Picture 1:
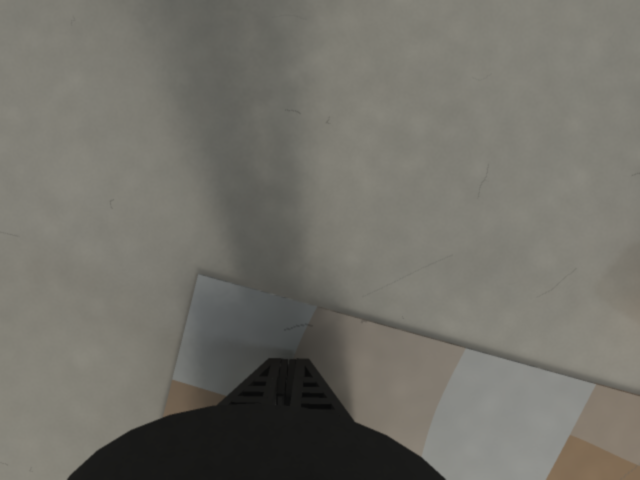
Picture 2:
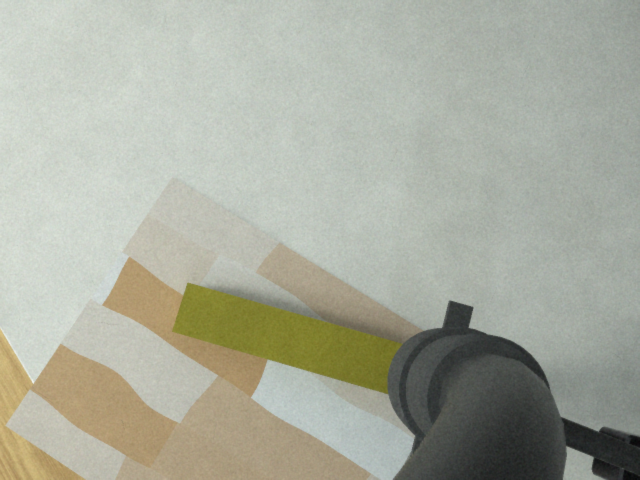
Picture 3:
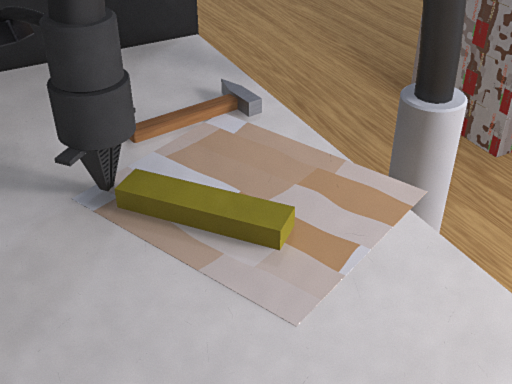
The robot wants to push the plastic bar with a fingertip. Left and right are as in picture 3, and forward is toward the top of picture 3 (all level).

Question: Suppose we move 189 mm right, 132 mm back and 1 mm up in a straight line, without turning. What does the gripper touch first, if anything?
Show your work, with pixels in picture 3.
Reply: Path of the gripper's tip: [106, 187] to [278, 265]
Height above the table: 5 mm to 7 mm
After 19 mm, a finger hits the plastic bar at [125, 178].
Answer: The plastic bar
